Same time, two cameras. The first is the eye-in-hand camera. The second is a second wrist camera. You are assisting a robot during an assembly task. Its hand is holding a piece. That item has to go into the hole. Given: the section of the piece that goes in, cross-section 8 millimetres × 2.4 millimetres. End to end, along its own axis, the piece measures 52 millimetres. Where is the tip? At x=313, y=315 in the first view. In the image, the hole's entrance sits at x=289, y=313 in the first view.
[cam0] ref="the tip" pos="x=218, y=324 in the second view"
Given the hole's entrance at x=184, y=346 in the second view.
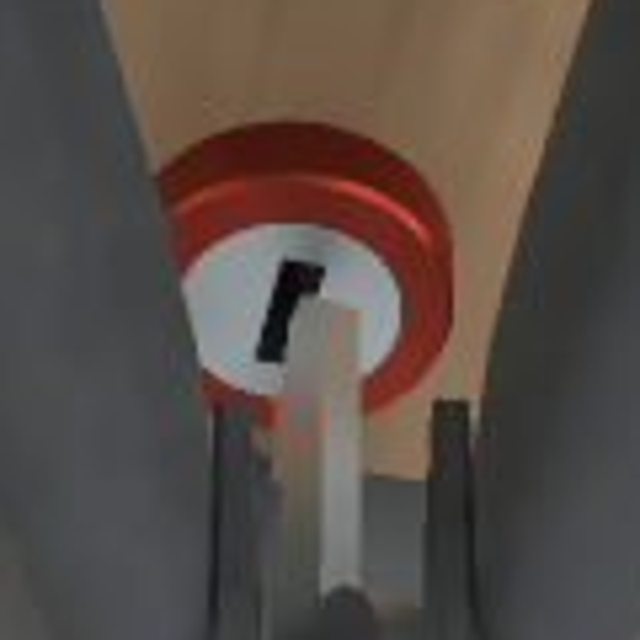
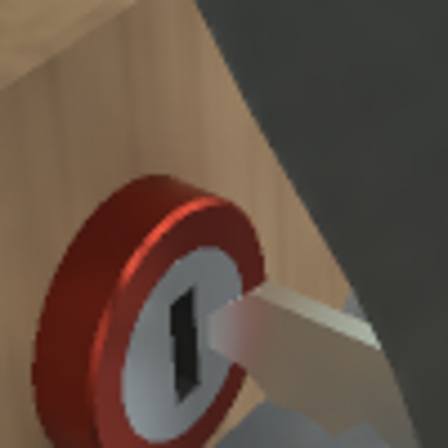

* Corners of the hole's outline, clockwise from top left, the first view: x=281, y=257, x=327, y=265, x=296, y=367, x=253, y=359
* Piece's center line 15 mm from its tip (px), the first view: x=313, y=501
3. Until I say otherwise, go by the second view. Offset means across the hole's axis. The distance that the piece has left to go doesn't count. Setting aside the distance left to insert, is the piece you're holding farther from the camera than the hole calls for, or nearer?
Nearer
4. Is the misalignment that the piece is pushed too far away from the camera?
No
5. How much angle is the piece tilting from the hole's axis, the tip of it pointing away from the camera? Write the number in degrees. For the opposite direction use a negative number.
0
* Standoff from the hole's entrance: 2.2 mm
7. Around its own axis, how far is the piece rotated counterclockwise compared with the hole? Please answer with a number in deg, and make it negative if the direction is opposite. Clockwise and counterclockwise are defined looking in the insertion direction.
-10
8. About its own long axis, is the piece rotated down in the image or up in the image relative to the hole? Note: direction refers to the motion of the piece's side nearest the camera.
Up
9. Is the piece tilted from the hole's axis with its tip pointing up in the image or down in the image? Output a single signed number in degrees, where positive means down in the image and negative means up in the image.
0
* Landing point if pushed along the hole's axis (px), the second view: x=191, y=312
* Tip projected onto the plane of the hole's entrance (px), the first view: x=313, y=289
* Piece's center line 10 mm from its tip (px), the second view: x=342, y=378
